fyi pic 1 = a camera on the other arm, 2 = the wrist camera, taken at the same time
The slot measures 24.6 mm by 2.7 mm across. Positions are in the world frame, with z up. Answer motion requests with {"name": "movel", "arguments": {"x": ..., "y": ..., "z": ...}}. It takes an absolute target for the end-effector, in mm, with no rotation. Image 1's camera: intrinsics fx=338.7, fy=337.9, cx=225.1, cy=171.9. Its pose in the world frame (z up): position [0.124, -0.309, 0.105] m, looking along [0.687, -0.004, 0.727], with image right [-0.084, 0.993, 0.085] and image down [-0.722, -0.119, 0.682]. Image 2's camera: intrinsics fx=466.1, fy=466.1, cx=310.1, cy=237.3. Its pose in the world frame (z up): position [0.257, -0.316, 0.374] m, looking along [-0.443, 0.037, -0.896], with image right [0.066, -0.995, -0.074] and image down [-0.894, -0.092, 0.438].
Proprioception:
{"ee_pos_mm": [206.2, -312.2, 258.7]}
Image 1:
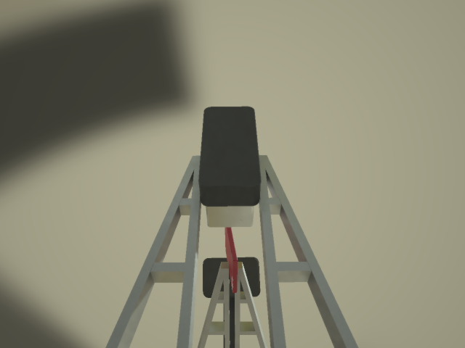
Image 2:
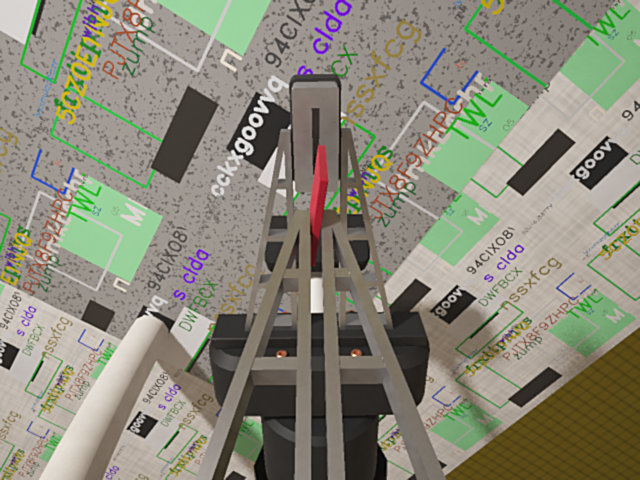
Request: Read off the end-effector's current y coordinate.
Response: -312.2 mm

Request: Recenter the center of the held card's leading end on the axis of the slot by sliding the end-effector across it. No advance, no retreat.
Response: {"name": "movel", "arguments": {"x": 211.6, "y": -311.9, "z": 258.7}}

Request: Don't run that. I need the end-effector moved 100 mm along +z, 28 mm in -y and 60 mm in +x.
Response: {"name": "movel", "arguments": {"x": 266.2, "y": -340.2, "z": 358.7}}
